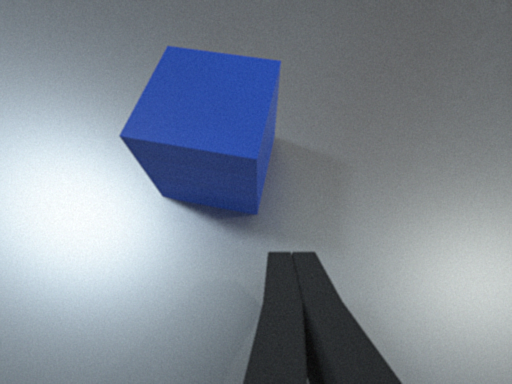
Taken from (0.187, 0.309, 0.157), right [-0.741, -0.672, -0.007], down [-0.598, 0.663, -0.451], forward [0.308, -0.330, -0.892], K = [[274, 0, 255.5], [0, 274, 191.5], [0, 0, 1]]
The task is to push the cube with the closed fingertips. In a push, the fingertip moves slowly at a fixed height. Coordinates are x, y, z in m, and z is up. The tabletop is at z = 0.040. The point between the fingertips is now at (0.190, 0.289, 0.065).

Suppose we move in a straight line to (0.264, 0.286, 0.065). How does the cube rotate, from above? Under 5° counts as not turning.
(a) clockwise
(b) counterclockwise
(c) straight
a

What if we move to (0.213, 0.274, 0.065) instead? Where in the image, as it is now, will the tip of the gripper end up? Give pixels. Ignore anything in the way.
(270, 201)

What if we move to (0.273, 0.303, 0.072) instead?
(101, 148)

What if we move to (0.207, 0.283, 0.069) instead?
(265, 222)

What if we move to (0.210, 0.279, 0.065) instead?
(266, 217)

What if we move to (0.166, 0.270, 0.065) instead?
(387, 282)
